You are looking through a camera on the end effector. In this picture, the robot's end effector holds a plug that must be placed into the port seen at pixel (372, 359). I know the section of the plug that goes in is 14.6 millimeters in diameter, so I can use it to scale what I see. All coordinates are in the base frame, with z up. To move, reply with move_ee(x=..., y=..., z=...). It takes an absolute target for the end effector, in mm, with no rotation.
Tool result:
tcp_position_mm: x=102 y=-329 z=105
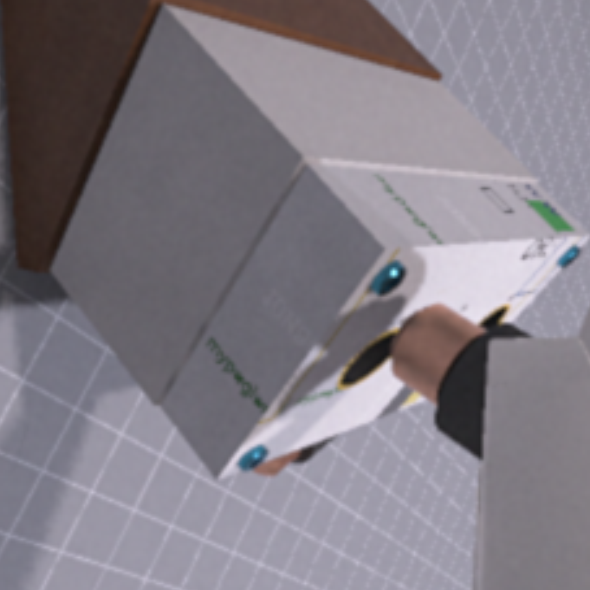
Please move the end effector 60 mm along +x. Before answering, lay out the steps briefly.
Now at x=102 y=-329 z=105
Move by x=60 y=0 z=0
x: 102 + 60 = 162
y: -329 + 0 = -329
z: 105 + 0 = 105
Answer: move_ee(x=162, y=-329, z=105)
